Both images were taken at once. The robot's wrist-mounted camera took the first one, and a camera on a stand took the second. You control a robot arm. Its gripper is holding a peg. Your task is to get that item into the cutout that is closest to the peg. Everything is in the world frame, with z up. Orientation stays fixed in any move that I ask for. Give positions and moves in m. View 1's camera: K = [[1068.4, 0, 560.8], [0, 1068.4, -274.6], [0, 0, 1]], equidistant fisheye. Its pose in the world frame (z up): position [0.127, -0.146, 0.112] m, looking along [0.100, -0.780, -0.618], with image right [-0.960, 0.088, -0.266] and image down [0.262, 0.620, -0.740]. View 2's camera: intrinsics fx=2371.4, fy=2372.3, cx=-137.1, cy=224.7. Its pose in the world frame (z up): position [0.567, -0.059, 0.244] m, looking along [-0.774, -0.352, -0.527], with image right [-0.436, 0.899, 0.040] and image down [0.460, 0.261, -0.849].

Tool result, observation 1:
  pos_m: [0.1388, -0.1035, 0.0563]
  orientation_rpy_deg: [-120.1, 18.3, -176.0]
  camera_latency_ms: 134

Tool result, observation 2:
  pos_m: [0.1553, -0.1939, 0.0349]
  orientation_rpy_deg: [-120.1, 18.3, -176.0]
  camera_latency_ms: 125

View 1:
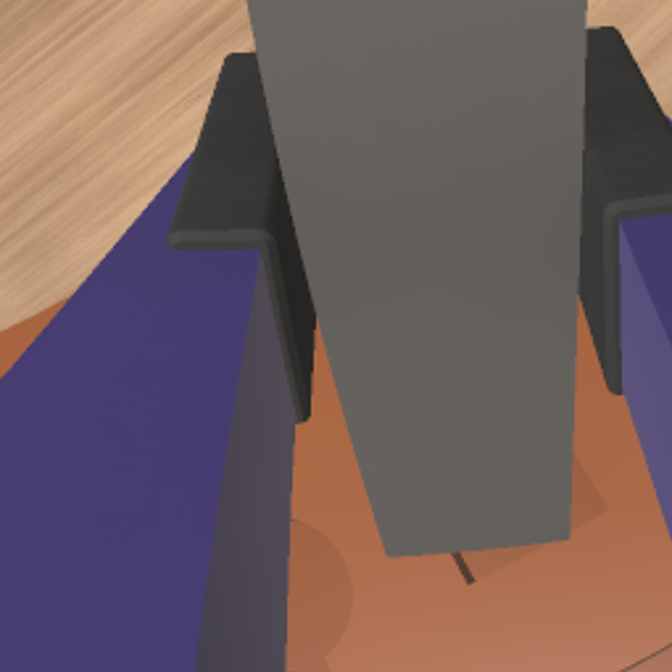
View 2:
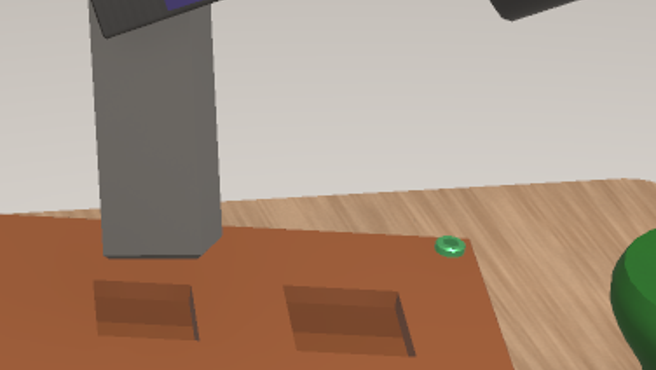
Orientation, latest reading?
[-120.1, 18.3, -176.0]

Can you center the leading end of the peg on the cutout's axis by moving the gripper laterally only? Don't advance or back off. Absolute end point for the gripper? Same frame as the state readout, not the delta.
[0.1561, -0.1960, 0.0349]

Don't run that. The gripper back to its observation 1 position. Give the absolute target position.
[0.1388, -0.1035, 0.0563]

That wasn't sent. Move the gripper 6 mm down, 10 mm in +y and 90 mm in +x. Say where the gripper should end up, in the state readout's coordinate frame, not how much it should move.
[0.2453, -0.1839, 0.0289]
